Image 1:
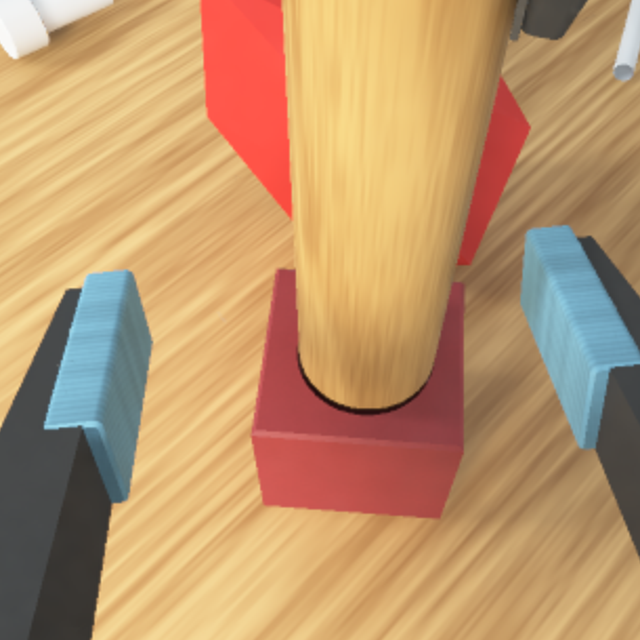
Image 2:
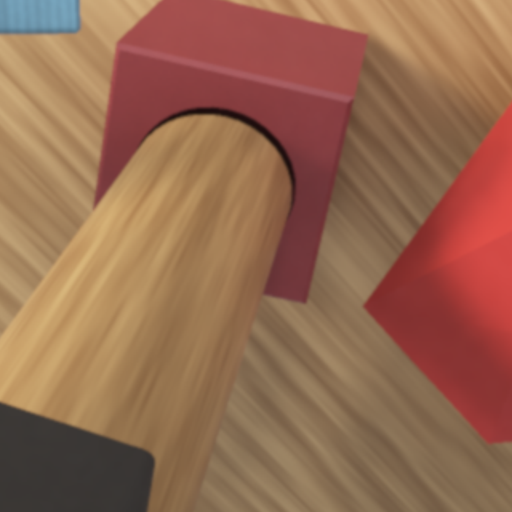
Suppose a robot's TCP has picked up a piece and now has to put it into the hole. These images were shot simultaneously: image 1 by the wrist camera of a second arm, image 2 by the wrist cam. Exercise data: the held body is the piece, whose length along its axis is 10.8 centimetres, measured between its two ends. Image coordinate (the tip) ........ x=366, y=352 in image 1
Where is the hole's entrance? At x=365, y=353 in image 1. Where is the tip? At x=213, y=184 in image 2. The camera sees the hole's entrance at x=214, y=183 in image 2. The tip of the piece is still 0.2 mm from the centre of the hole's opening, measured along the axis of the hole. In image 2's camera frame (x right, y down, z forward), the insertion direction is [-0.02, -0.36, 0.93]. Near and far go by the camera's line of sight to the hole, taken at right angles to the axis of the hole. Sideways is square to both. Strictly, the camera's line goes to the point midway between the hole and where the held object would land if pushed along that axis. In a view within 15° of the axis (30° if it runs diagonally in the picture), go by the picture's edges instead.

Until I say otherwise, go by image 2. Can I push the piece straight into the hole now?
Yes. It's lined up and straight, so guide it straight in.
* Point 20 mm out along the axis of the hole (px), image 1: x=370, y=295
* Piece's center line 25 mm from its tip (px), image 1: x=373, y=278
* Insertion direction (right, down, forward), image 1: [-0.05, 0.53, 0.85]
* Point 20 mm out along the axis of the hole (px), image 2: x=186, y=239
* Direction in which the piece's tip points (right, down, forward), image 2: [-0.01, -0.36, 0.93]
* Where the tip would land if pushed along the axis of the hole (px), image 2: x=213, y=184
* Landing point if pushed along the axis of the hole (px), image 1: x=366, y=353
